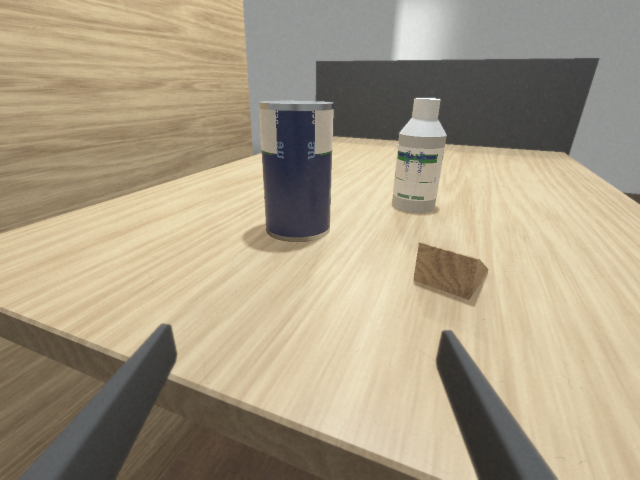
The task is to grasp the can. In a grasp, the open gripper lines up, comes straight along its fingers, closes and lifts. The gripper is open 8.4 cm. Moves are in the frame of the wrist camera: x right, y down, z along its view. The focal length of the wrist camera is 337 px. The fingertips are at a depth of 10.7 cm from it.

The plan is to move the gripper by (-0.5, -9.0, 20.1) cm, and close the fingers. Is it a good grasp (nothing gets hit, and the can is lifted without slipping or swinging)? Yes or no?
No

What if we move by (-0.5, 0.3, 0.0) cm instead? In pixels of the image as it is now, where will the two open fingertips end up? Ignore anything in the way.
(159, 347) and (423, 354)

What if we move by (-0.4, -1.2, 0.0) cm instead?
(162, 302) and (425, 308)

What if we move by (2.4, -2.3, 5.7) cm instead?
(274, 258) and (447, 262)

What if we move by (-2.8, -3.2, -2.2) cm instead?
(26, 238) and (358, 244)

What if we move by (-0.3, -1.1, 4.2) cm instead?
(207, 286) and (397, 290)

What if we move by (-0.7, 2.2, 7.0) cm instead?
(218, 342) and (378, 346)

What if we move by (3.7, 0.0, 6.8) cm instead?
(302, 301) and (464, 304)
